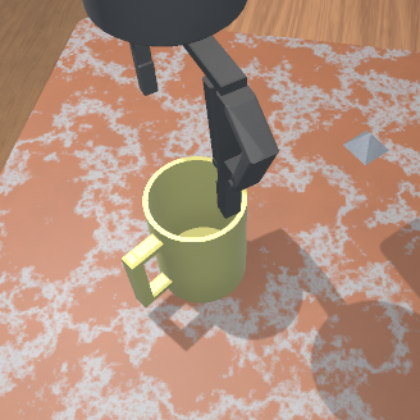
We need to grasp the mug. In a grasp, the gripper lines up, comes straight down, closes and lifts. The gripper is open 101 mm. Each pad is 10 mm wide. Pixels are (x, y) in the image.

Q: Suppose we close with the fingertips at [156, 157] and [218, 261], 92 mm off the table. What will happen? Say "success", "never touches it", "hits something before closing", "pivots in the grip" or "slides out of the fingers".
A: success
